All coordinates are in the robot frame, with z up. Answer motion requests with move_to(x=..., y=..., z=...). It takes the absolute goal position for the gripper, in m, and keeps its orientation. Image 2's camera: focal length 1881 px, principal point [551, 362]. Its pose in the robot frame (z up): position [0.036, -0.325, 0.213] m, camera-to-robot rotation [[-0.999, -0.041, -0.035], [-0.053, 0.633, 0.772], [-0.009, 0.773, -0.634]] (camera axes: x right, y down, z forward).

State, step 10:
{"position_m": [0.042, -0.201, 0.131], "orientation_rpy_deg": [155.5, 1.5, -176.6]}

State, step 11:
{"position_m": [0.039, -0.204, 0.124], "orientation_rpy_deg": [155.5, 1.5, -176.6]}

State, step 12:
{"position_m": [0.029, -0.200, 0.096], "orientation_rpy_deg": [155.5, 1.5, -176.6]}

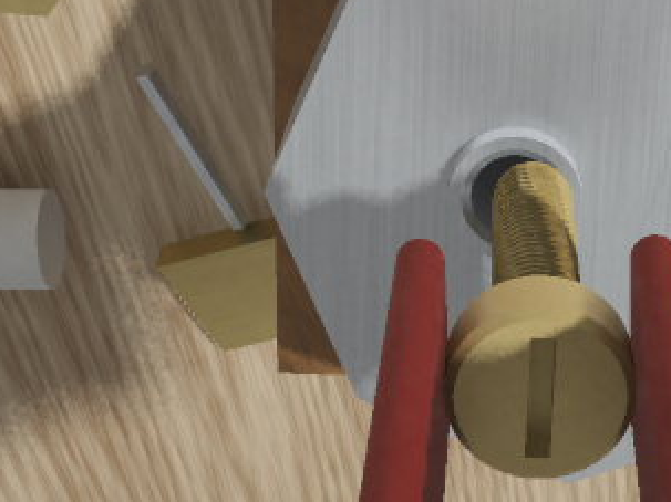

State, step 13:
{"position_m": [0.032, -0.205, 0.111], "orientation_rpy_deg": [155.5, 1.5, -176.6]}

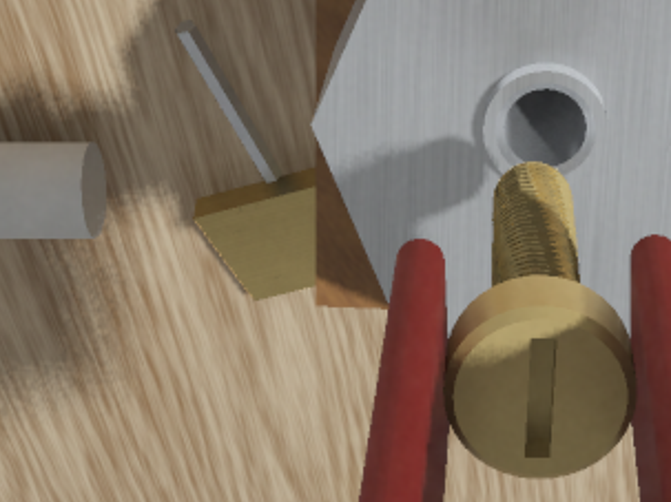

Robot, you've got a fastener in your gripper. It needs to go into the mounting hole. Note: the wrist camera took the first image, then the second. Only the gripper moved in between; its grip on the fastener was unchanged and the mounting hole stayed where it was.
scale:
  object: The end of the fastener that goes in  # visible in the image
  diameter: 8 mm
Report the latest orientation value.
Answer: [155.5, 1.5, -176.6]
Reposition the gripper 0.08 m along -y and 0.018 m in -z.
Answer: move_to(x=0.032, y=-0.285, z=0.093)
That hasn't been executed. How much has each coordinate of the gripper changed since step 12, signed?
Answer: [0.003, -0.005, 0.015]
